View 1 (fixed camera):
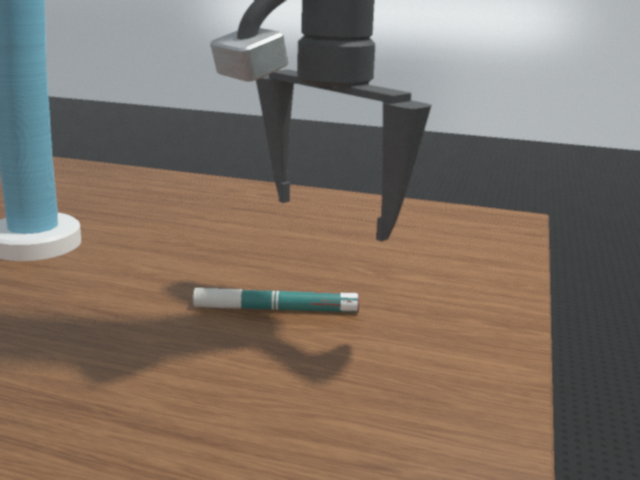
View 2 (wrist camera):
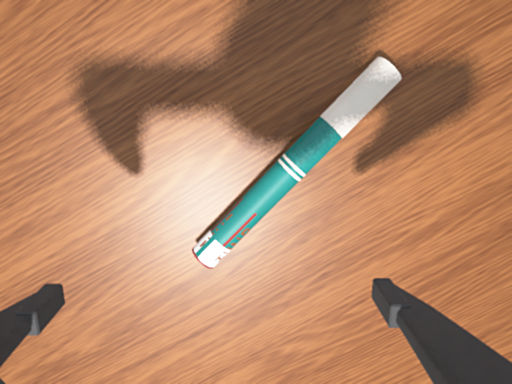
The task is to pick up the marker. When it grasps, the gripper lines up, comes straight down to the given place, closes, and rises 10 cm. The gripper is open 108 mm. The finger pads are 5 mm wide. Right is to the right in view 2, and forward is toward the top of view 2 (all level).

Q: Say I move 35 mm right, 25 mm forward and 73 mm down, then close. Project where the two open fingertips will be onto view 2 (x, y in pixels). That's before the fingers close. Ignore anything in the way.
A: (191, 175) and (397, 173)

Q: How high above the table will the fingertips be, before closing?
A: 12 mm

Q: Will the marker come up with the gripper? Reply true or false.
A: false

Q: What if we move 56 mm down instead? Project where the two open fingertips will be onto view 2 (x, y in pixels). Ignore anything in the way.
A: (116, 234) and (335, 231)

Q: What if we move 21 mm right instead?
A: (124, 292) and (428, 287)

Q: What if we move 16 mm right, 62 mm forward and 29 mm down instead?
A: (121, 107) and (402, 105)

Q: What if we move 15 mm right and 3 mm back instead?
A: (109, 299) and (411, 294)

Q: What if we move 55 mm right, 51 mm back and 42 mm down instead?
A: (230, 338) and (445, 333)

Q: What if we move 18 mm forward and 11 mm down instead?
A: (72, 232) and (365, 228)

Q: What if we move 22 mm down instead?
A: (89, 264) and (354, 260)
